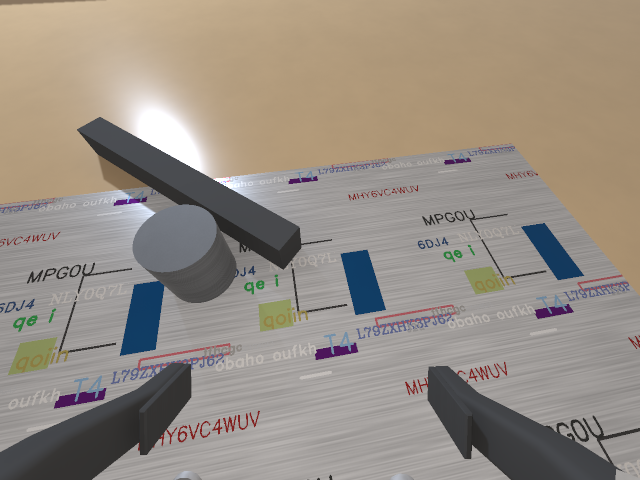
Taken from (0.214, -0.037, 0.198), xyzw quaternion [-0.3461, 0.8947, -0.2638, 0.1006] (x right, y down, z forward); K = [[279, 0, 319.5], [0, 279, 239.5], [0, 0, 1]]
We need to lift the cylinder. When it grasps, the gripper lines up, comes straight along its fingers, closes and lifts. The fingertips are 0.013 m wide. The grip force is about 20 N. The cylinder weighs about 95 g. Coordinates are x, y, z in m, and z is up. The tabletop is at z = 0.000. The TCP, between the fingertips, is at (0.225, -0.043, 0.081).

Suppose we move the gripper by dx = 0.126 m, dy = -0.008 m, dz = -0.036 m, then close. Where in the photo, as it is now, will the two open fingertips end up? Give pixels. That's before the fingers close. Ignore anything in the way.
(113, 233) and (248, 235)

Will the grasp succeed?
Yes

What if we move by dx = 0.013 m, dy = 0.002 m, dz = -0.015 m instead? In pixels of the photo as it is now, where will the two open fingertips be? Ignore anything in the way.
(183, 364) and (386, 367)

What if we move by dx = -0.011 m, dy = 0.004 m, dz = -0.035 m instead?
(226, 413) and (419, 416)

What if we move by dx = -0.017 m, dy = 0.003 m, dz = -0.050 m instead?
(245, 422) and (422, 424)

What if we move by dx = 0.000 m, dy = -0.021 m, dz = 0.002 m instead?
(233, 336) and (456, 339)

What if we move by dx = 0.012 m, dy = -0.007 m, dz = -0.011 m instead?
(199, 349) and (403, 351)

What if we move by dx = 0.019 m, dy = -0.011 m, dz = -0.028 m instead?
(210, 340) and (387, 342)

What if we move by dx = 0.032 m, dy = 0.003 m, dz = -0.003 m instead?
(145, 330) and (355, 333)

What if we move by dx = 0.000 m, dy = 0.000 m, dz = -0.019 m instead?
(208, 385) and (412, 387)
